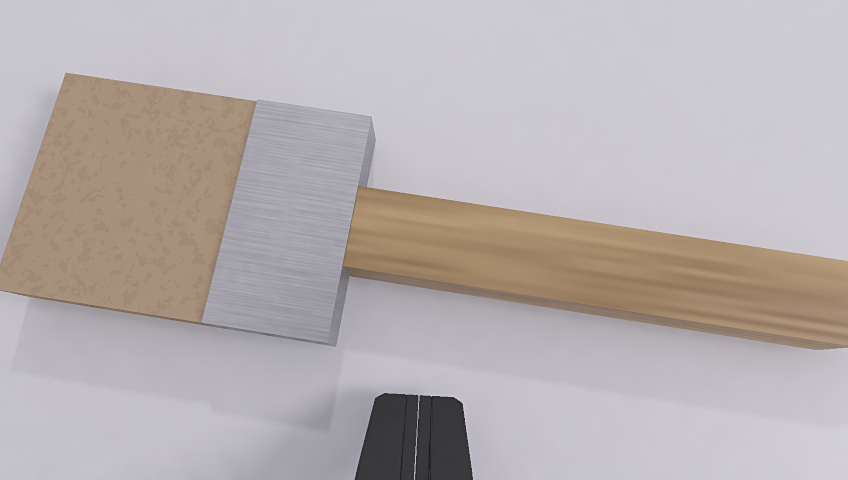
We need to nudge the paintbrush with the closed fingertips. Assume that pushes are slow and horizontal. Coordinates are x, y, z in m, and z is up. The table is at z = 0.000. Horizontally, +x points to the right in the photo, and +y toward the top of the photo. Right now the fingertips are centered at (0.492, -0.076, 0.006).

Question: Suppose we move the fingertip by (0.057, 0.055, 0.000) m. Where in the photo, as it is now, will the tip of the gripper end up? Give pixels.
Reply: (663, 154)

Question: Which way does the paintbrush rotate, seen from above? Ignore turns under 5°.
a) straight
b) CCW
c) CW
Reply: b

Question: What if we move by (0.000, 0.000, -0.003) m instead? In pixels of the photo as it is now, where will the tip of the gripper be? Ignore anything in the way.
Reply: (418, 400)

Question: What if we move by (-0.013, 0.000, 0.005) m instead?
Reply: (354, 402)

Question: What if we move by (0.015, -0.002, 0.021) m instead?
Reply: (505, 414)
